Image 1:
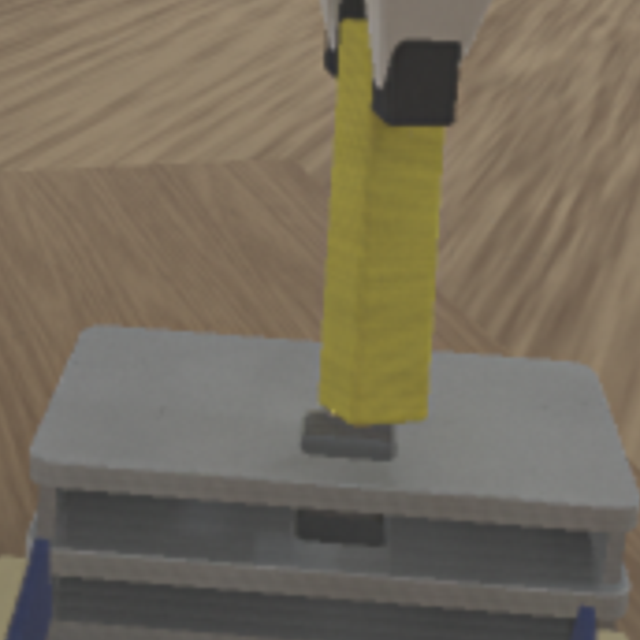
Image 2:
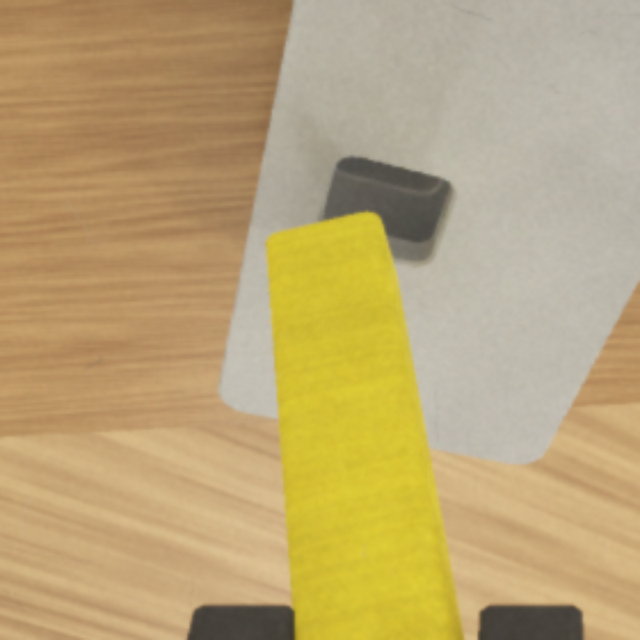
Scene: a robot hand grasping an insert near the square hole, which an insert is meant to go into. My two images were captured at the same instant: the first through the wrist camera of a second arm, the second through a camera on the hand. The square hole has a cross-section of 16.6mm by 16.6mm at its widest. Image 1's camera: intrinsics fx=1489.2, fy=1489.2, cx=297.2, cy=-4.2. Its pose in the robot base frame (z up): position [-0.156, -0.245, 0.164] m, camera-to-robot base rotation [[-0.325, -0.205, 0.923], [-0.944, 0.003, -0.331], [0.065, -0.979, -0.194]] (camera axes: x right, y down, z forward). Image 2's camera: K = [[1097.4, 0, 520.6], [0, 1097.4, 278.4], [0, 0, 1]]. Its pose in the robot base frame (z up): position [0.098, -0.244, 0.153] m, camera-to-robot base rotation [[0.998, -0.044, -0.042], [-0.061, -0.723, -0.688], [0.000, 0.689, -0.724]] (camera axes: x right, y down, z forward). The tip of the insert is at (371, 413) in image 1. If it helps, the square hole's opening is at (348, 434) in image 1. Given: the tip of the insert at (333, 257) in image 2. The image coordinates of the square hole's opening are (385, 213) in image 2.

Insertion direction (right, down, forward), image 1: [-0.07, 0.98, 0.19]
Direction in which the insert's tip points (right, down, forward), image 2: [-0.21, -0.71, 0.67]
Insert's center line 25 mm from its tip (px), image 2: (352, 401)
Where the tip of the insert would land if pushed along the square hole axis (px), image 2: (339, 223)

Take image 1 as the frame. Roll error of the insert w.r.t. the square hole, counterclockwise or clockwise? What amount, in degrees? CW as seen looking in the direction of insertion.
25° counterclockwise
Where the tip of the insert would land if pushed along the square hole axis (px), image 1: (368, 451)
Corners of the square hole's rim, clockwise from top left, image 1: (304, 409), (392, 416), (395, 460), (300, 453)
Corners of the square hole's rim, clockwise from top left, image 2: (338, 154), (457, 183), (427, 267), (315, 242)

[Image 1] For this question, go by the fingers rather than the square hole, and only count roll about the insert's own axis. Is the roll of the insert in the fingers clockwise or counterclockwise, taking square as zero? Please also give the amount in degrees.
7° counterclockwise
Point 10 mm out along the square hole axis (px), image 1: (352, 382)
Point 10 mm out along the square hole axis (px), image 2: (378, 261)
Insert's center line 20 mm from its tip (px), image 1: (378, 299)

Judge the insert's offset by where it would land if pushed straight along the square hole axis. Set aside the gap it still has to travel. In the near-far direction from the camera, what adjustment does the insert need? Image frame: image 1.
Move it farther from the camera.

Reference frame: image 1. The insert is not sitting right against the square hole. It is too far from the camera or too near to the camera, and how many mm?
Too near to the camera, by 5.6 mm.

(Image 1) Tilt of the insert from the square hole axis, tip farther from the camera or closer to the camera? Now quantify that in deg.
12° closer

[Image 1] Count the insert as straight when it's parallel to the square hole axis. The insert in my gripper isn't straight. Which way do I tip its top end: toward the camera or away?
Toward the camera.

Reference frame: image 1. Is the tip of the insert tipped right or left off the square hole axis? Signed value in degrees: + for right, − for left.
1
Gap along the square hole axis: 7.3 mm
